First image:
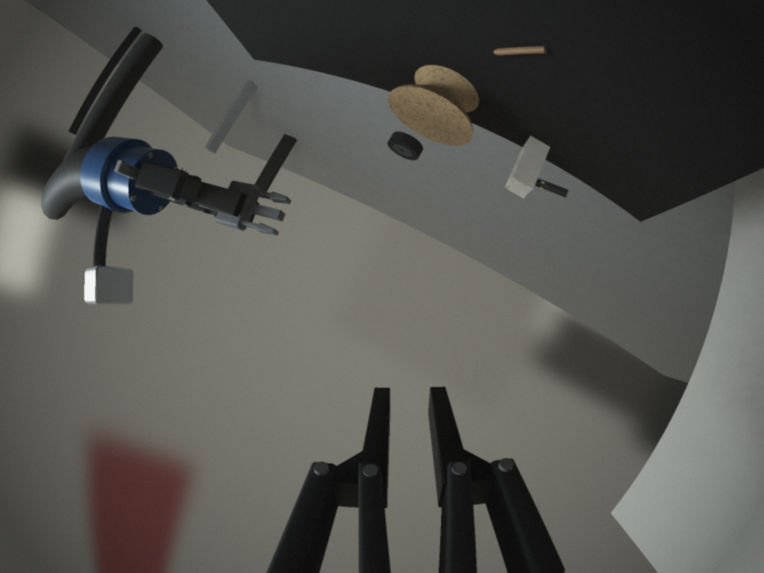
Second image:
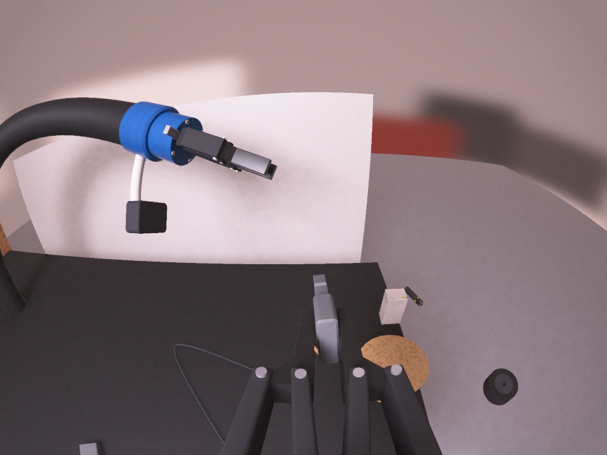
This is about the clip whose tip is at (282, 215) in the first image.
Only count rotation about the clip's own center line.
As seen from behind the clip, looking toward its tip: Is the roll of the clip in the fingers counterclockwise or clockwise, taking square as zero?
Counterclockwise

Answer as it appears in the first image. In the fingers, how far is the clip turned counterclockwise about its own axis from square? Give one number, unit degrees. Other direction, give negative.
-4

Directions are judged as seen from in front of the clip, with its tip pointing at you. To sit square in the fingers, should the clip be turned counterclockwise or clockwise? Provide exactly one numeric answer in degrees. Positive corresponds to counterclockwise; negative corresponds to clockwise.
4

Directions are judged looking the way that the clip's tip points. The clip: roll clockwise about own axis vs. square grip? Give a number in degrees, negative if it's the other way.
-4
